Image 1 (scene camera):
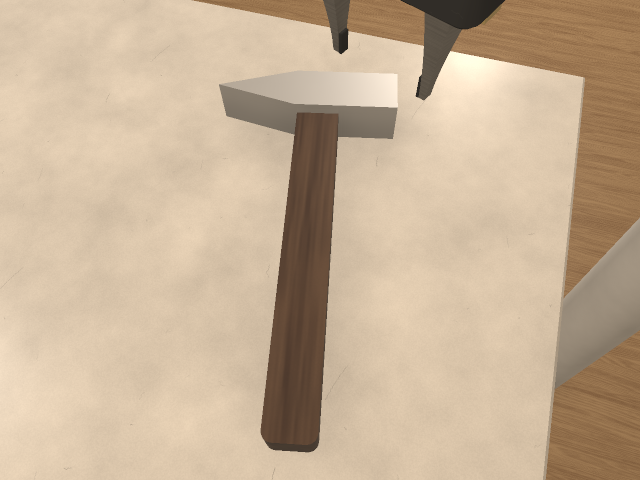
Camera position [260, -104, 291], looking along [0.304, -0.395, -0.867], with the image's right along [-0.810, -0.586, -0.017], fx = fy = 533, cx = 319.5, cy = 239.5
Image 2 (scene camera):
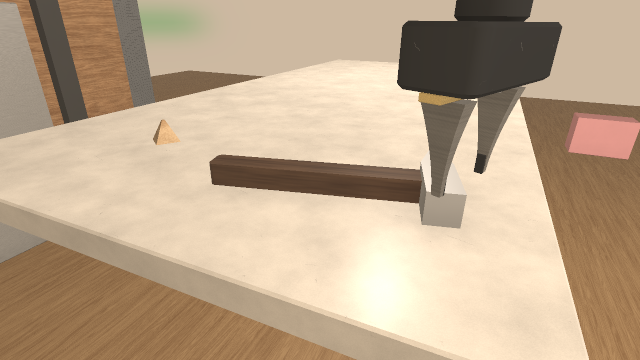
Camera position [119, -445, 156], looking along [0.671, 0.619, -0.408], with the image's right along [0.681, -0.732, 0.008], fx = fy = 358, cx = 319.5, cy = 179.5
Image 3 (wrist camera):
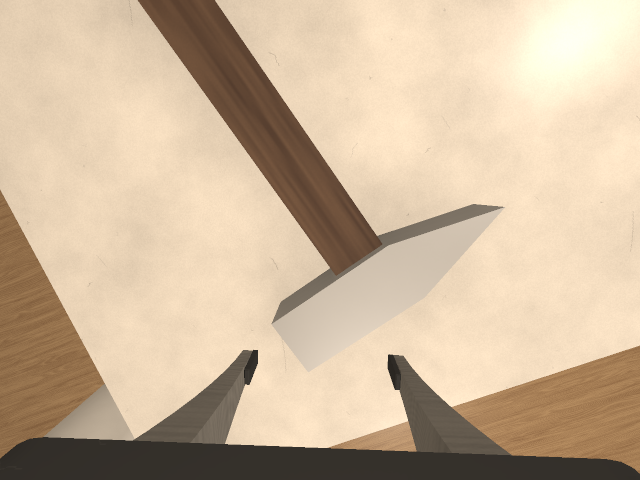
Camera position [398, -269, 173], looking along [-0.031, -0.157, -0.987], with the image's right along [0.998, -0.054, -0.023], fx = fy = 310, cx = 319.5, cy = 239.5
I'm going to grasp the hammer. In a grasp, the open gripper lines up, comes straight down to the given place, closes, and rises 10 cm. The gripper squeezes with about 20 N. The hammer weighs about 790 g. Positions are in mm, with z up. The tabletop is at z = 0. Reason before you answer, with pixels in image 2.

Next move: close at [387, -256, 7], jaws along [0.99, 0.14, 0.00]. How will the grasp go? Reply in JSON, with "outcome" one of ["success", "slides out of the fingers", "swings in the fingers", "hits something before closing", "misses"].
Open fingertips: [346, 195] and [376, 174]
Their height above the table: 7 mm
Way in: clear.
The fingers overlap it by 16 mm from their tips.
Width at the pads: 32 mm
Once gripped, the pads press on it about 20° from head-on.
Weight: about 790 g
Center of mass: [423, 184], 59 mm horizontally from the middle of where it's gripped
That's more twist than the pads can resist.
Answer: {"outcome": "swings in the fingers"}
